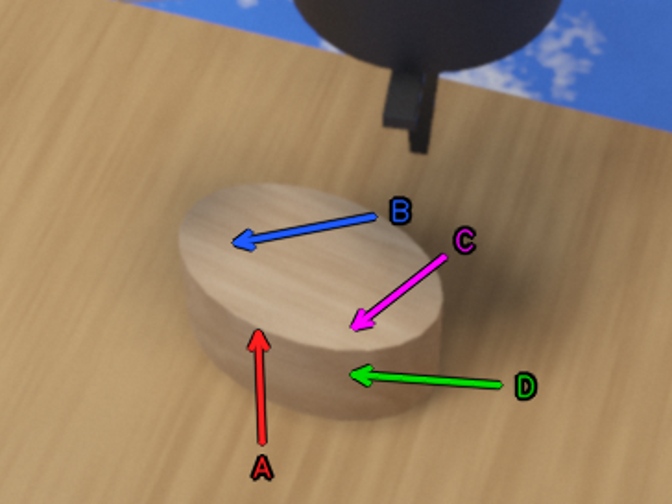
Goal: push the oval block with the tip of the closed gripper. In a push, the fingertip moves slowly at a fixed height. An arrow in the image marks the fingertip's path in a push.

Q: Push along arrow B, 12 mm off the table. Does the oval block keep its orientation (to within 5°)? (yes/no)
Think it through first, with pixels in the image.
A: The push goes from (373, 216) to (236, 242).
In the image, it goes mostly left.
The center of mass is at (310, 301). Projected to the push's height, it's at (310, 317).
The push's line passes above the center of mass.
Pushing left, above the center of mass, turns it counterclockwise.
Answer: no
